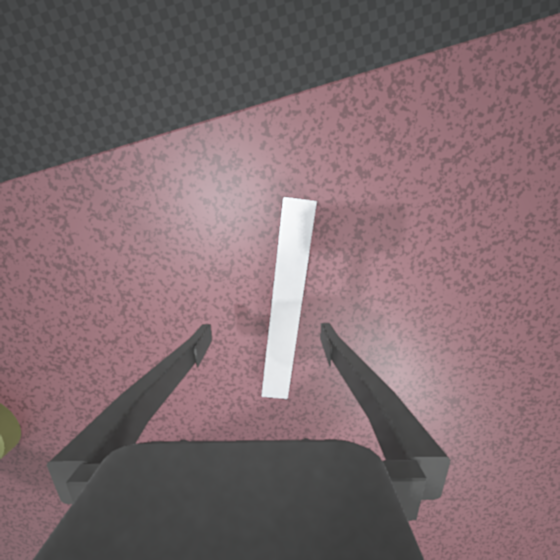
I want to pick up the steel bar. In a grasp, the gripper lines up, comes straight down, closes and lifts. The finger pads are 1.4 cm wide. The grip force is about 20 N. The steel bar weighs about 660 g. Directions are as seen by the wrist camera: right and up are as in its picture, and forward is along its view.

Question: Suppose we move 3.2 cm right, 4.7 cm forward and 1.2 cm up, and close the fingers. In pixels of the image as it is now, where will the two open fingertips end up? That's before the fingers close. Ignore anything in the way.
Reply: [260, 308] and [345, 307]

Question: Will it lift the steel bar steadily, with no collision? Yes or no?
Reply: Yes
